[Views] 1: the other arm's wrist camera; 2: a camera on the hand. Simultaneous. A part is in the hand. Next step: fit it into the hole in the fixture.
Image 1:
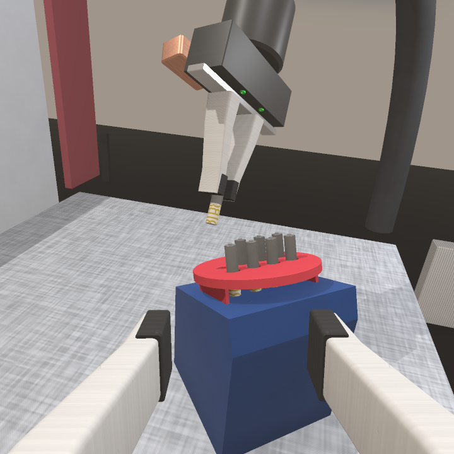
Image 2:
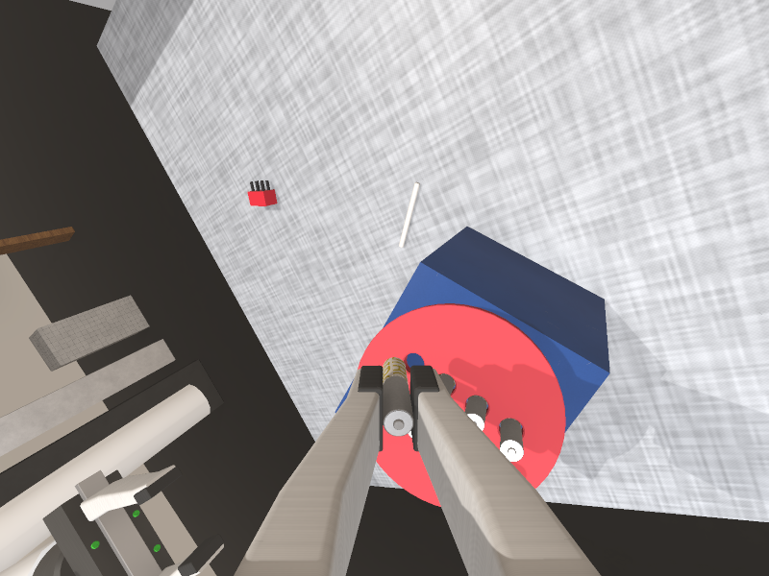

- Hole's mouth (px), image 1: [222, 267]
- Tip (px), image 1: [211, 224]
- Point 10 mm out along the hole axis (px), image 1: [221, 256]
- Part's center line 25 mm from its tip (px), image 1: [217, 197]
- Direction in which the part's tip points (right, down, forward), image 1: [-0.22, 0.97, -0.09]
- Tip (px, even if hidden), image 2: [394, 367]
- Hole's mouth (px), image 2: [413, 363]
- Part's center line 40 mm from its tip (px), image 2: [398, 416]
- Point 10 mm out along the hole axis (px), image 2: [408, 368]
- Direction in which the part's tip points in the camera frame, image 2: [-0.01, -0.21, 0.98]
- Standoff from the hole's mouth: 39.5 mm
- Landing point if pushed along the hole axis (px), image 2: [414, 349]
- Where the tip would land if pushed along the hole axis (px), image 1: [215, 266]
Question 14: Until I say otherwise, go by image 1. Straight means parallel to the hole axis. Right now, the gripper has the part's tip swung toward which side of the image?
Left
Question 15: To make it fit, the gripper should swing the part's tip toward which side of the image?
Right
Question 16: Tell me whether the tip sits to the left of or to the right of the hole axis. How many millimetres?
Left, 6.5 mm
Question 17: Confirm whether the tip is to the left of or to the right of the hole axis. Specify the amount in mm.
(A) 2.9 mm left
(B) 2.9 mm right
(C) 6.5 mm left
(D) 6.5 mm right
C
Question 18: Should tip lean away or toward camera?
away
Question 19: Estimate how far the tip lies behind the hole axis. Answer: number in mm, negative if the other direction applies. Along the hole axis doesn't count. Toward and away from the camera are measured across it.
5.8
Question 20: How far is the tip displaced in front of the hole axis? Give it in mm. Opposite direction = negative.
-5.8
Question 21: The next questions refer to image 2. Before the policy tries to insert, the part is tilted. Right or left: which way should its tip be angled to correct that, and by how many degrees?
Right, 19 degrees
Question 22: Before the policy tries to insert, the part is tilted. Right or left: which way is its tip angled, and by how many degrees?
Left, 19 degrees
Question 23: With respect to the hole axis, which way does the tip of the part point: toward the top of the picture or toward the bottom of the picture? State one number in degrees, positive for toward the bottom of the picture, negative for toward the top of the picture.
-9
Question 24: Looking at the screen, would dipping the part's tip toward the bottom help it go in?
Yes
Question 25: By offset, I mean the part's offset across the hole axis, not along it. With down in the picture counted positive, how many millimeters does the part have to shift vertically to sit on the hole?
8.7 mm
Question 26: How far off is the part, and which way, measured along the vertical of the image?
8.7 mm toward the top
